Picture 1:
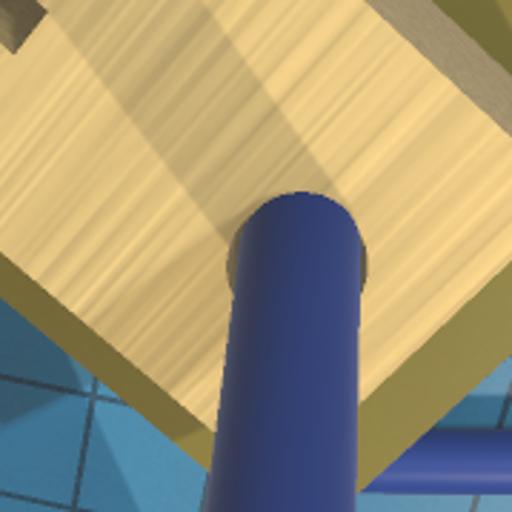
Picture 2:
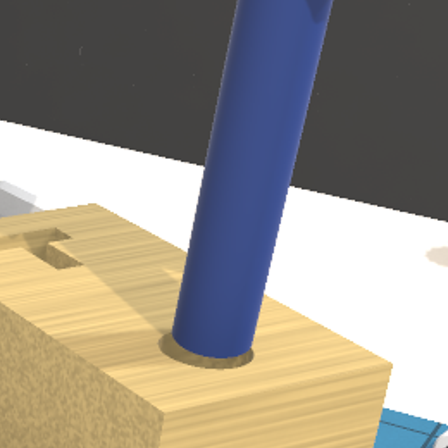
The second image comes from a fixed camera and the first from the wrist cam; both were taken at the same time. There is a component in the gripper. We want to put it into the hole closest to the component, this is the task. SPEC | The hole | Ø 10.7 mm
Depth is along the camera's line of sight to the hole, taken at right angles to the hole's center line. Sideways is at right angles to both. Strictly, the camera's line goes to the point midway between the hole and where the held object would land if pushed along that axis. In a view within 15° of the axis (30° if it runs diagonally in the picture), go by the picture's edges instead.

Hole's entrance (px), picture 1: (296, 267)
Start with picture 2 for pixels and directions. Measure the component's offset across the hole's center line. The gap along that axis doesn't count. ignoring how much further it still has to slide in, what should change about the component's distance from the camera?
make it closer
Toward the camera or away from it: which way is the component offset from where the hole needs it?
Away
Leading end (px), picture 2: (211, 336)
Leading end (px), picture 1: (299, 248)
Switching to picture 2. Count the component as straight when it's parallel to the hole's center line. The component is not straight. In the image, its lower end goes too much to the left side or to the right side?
left
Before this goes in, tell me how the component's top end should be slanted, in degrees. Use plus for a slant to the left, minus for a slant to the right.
+2°
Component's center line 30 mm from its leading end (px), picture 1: (283, 471)
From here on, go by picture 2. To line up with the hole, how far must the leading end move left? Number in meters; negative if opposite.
0.0004
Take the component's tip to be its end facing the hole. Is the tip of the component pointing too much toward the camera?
No
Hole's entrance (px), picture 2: (205, 348)
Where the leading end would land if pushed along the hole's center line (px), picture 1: (300, 244)
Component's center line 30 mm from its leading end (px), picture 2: (263, 97)
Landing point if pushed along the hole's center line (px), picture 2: (210, 343)
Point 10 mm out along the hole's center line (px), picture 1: (286, 315)
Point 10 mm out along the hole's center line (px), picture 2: (220, 268)
